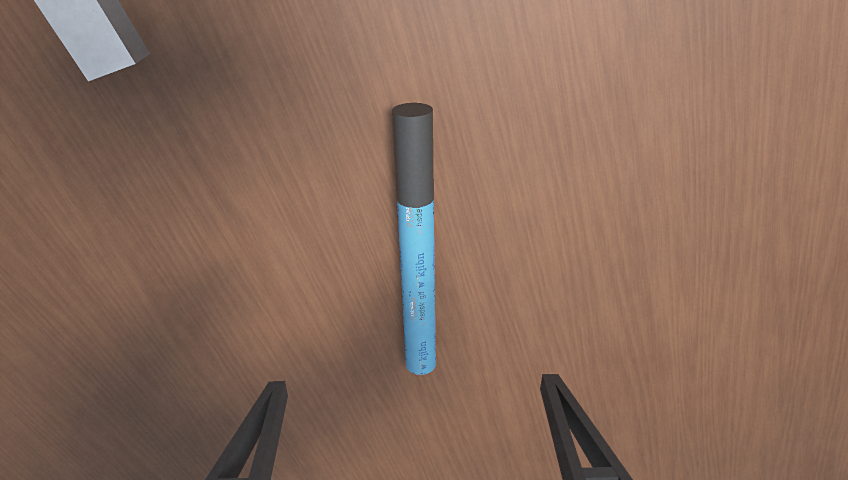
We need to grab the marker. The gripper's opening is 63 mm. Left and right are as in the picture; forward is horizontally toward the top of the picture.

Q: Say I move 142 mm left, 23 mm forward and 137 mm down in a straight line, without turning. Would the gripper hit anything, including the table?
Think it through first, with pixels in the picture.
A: Path of the gripper's tip: (414, 385) to (75, 108)
Height above the table: 124 mm to -13 mm
After 181 mm, a finger hits the table at (179, 116).
Answer: Yes.
